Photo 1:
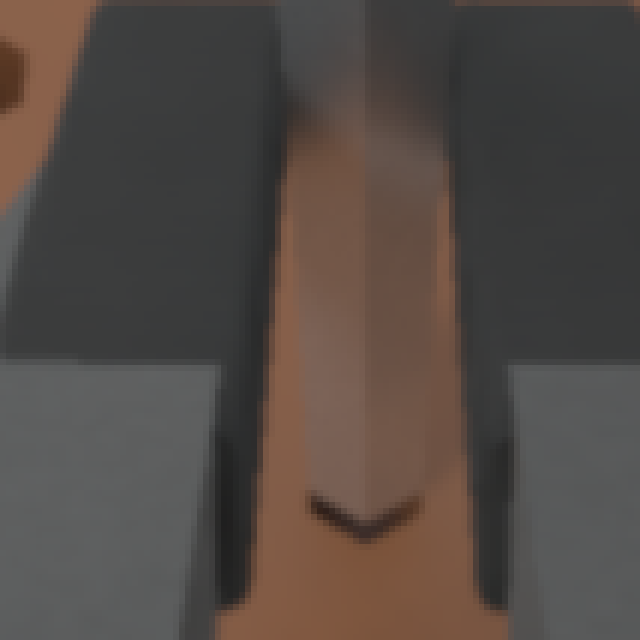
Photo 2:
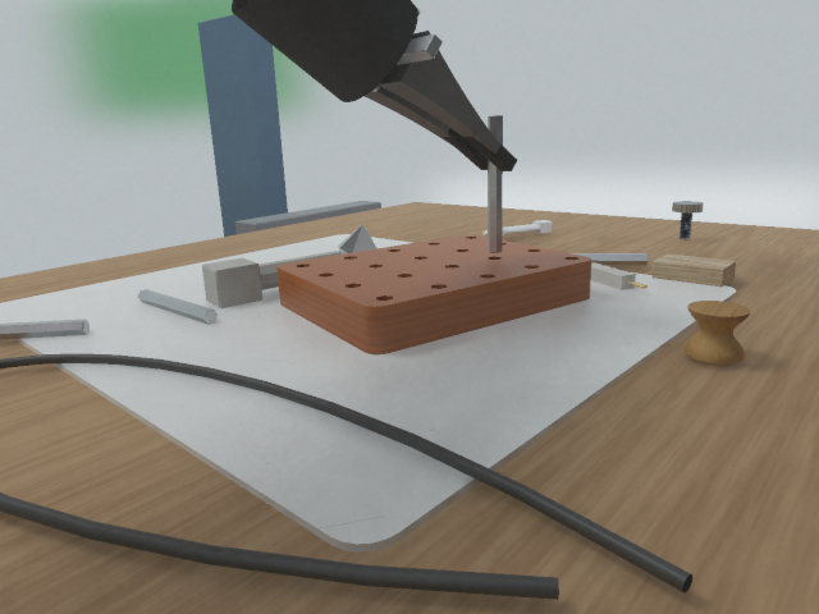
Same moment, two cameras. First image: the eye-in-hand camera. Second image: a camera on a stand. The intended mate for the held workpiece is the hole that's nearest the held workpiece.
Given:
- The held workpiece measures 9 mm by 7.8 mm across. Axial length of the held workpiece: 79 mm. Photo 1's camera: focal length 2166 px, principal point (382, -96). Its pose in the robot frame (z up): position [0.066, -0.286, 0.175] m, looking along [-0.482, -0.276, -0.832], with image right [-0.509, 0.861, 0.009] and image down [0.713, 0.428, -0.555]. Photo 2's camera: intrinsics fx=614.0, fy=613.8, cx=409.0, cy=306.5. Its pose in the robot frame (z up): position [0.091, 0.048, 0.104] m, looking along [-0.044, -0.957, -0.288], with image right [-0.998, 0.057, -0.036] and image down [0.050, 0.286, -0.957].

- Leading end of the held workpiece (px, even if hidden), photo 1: (365, 462)
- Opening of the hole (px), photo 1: (365, 480)
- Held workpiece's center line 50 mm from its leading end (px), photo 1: (366, 124)
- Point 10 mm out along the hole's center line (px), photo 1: (365, 431)
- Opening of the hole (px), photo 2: (494, 258)
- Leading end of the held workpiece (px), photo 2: (494, 251)
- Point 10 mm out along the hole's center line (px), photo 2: (494, 241)
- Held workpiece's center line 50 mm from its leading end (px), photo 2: (495, 167)
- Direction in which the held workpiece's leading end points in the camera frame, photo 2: [0.04, 0.96, 0.29]
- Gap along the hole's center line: 3.9 mm
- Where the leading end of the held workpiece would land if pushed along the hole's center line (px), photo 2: (494, 258)
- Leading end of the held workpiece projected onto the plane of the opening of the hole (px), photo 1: (365, 480)
